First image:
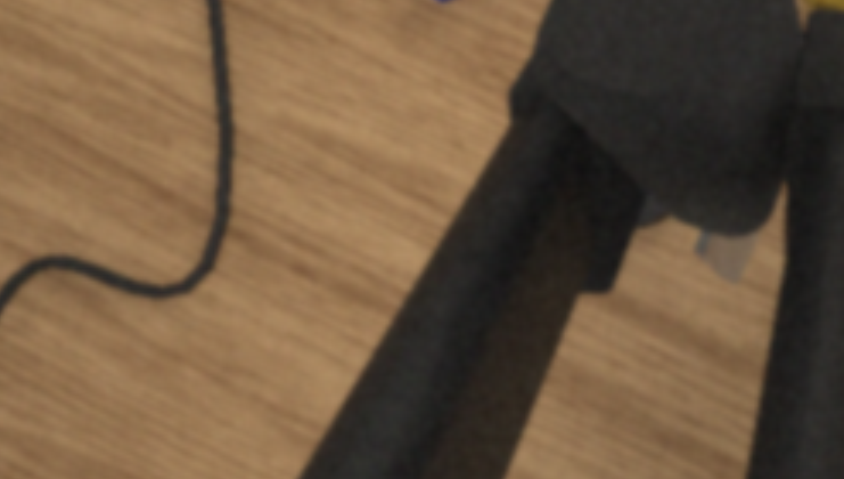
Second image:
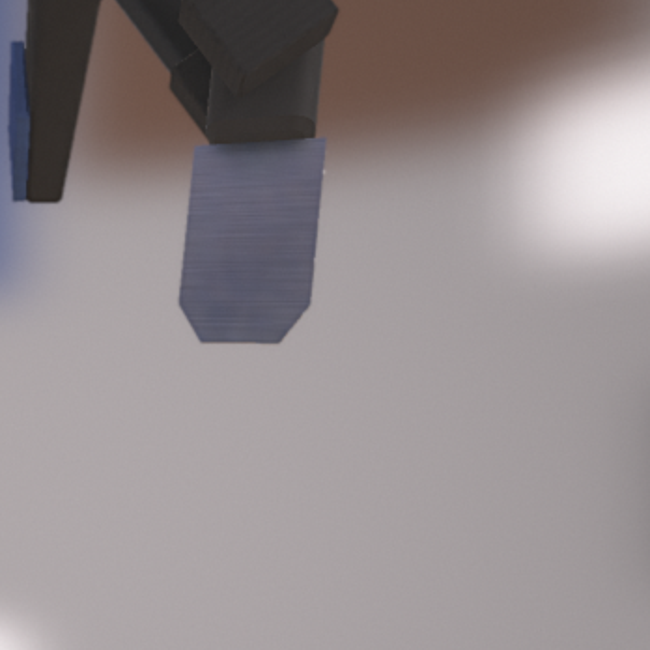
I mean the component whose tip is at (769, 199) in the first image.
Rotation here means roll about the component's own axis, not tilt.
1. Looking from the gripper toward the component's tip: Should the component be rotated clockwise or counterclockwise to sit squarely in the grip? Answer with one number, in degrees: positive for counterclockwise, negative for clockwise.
14.6
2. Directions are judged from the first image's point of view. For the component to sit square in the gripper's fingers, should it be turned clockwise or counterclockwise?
counterclockwise
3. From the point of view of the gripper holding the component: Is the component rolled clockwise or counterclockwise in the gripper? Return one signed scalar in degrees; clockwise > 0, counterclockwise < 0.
14.6
